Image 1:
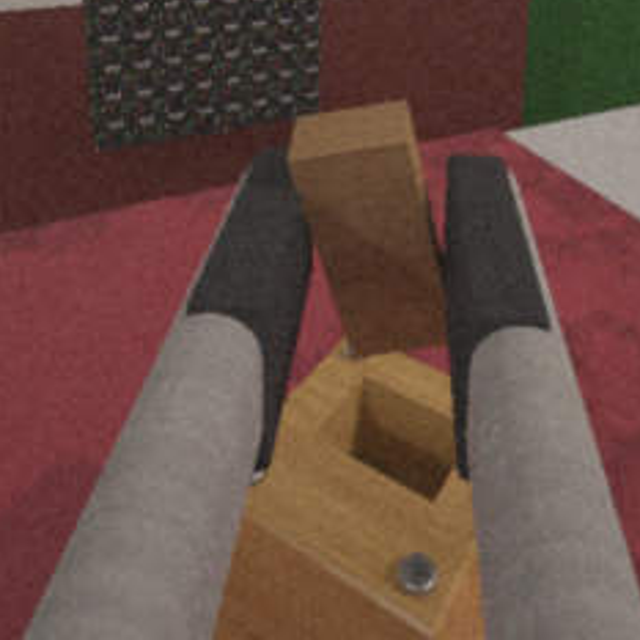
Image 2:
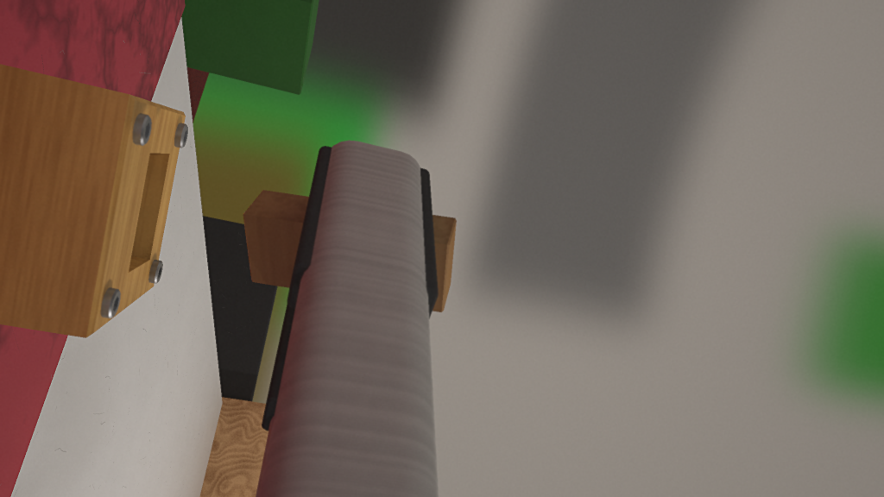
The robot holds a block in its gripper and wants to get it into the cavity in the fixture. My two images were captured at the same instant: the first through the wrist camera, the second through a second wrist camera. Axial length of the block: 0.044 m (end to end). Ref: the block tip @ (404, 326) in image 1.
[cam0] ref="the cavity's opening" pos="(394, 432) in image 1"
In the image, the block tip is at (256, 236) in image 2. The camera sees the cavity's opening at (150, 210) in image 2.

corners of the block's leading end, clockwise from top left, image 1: (356, 308), (452, 295), (456, 346), (353, 359)
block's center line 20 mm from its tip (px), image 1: (380, 242)
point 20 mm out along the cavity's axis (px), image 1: (397, 337)
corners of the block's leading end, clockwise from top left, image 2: (261, 189), (268, 255), (250, 281), (242, 213)
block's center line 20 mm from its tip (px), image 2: (343, 249)
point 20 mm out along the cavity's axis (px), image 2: (245, 229)
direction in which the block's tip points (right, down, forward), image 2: [-0.98, -0.15, 0.10]
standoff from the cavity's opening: 22 mm
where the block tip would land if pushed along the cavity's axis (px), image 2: (149, 214)
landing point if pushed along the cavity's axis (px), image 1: (400, 433)
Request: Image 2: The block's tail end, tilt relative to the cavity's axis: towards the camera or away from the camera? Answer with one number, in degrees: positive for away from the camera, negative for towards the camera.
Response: -18
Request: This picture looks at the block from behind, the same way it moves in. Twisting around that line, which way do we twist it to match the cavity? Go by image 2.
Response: Clockwise.
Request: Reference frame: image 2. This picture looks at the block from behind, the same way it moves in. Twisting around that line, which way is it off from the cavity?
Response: Counterclockwise.
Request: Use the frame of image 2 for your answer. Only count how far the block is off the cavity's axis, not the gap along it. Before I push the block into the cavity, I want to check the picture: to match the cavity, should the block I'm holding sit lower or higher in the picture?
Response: higher
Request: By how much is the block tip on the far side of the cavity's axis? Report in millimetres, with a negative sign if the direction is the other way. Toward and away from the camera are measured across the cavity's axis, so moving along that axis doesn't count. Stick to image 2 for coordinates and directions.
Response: +1
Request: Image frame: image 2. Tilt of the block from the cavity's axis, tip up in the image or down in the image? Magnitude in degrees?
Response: 3° down
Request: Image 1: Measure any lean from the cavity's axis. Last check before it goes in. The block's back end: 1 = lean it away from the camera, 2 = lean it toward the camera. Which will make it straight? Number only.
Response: 1
